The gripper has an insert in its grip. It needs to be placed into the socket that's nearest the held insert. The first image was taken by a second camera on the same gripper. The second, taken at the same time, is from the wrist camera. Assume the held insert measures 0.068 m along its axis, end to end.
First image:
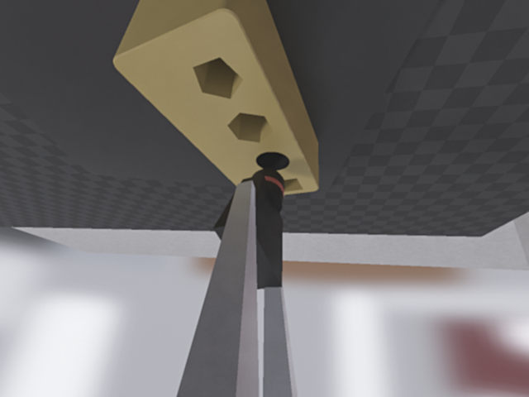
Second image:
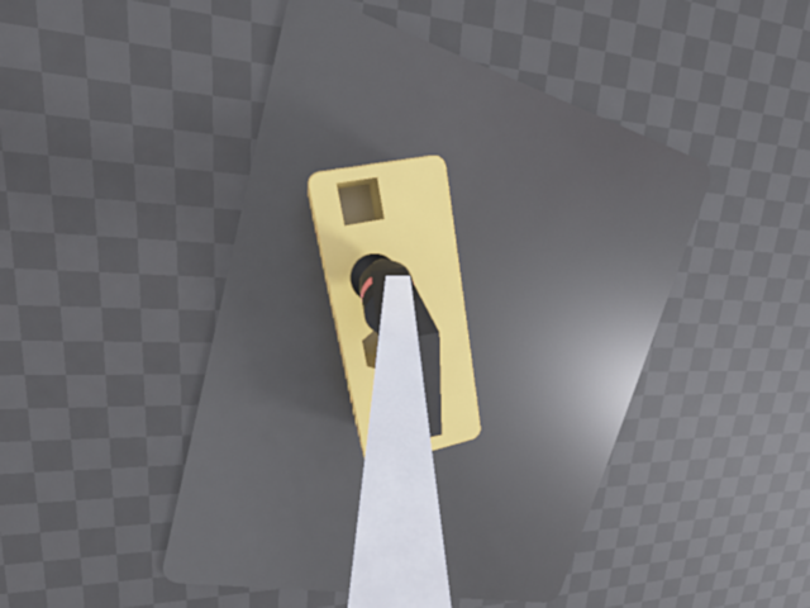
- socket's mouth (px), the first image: (272, 161)
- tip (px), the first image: (269, 176)
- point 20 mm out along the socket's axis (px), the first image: (270, 189)
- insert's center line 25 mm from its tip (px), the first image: (263, 200)
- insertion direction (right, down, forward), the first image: [0.08, -0.91, 0.41]
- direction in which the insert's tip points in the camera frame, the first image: [0.15, -0.63, 0.76]
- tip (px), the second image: (383, 272)
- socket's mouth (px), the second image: (374, 278)
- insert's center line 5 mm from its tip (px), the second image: (384, 278)
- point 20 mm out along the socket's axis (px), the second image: (382, 283)
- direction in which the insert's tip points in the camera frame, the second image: [-0.17, -0.60, 0.78]
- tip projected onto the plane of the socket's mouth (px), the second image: (379, 270)
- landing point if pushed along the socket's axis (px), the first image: (270, 164)
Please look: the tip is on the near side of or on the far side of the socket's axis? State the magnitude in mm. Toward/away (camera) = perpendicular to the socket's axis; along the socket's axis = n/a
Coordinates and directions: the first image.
3.6 mm to the far side
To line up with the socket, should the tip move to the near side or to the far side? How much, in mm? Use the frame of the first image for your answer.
3.6 mm to the near side
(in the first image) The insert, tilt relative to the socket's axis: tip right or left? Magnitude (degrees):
5° right
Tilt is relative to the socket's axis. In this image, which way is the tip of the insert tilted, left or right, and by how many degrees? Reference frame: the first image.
Right, 5 degrees
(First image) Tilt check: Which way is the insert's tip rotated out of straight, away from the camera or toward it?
The tip is rotated 26° away from the camera.
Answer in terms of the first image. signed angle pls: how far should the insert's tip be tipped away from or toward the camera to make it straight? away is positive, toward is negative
-26°
